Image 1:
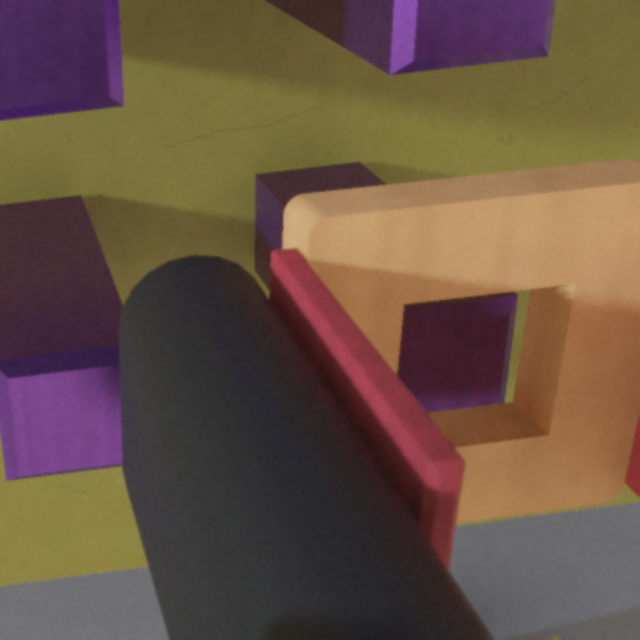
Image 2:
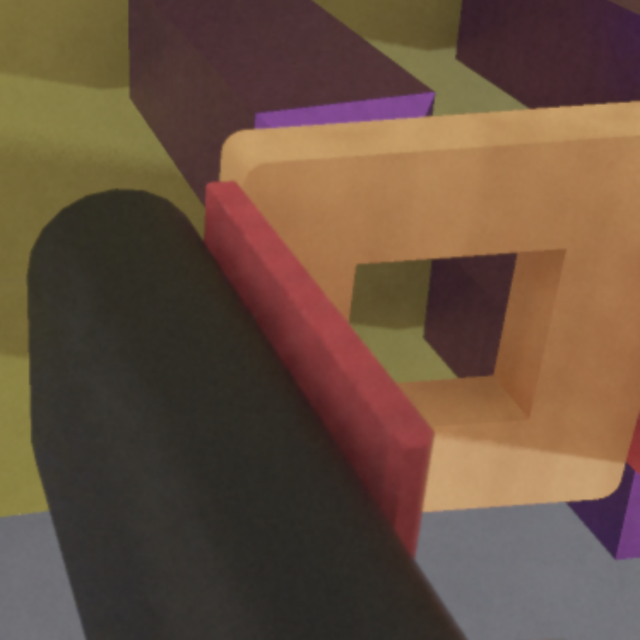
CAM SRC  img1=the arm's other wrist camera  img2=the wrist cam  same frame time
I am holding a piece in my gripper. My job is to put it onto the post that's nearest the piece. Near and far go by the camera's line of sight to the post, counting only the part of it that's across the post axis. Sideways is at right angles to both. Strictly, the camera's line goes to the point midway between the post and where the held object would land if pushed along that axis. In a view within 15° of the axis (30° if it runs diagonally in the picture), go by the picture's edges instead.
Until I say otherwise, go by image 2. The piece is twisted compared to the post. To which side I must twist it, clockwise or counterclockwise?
Counterclockwise

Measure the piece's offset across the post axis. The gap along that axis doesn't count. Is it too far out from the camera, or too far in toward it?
Too far out from the camera, 6 mm.

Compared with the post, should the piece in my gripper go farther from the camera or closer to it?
It should go closer to the camera.

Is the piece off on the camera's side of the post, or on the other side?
the other side

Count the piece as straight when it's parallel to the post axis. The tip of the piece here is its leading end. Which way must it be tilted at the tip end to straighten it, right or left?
left

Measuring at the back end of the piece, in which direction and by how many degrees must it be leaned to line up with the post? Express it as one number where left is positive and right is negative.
-3°

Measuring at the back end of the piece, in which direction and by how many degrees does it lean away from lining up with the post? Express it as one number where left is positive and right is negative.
+3°
